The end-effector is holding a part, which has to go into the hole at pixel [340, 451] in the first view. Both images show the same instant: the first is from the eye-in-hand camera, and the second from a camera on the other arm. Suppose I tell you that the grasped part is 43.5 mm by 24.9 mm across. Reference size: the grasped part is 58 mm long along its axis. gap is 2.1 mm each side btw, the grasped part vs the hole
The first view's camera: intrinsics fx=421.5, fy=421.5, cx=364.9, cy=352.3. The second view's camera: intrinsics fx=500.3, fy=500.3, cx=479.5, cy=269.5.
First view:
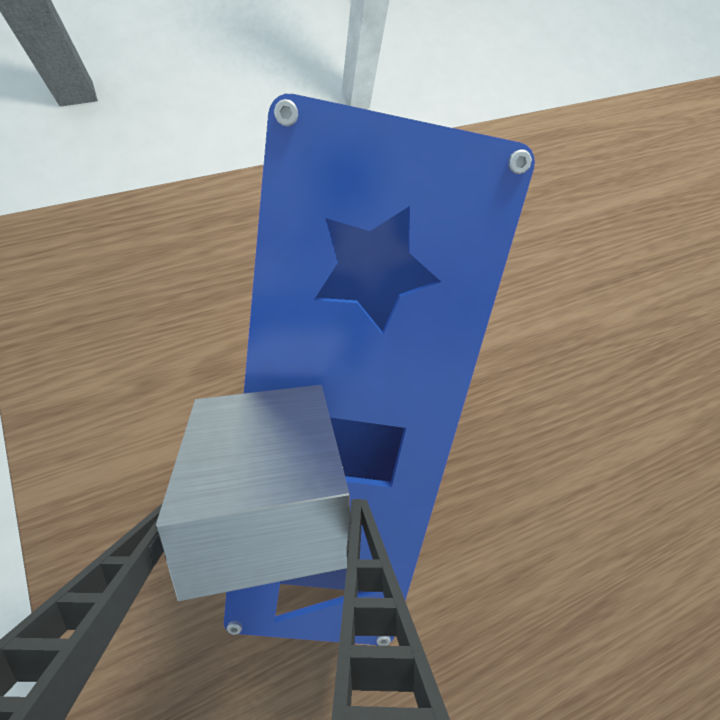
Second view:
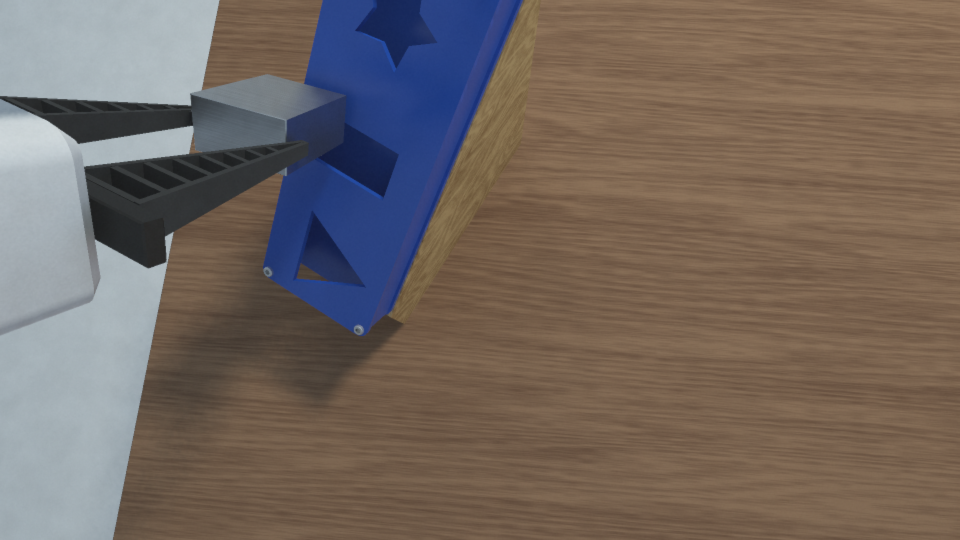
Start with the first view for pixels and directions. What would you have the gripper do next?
Tilt the part's rear end 10° left, pivoting on its leading end. Twist it 12° clockwise, as seen from its rear end. Move the part 31 mm right and 13 mm farther from the camera. Then guide it straight in.
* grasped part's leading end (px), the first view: [264, 421]
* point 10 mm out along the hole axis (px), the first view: [340, 466]
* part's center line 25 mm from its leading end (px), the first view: [263, 464]
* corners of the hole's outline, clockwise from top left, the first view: [284, 411], [406, 427], [391, 487], [277, 473]
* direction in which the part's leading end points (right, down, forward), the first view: [-0.21, -0.39, 0.90]
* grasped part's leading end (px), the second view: [306, 108]
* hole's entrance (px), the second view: [354, 156]
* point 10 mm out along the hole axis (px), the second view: [343, 160]
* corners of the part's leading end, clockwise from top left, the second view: [267, 74], [346, 95], [343, 142], [268, 121]
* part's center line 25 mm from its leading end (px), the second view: [280, 119]
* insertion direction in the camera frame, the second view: [0.35, -0.39, 0.85]
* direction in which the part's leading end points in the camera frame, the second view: [0.20, -0.48, 0.86]
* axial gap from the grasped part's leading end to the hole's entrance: 7 mm
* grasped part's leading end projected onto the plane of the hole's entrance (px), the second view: [314, 107]
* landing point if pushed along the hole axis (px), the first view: [267, 411]

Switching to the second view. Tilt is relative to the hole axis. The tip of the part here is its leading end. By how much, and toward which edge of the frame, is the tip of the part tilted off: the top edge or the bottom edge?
6° toward the top edge

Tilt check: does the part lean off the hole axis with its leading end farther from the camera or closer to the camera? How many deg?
7° farther
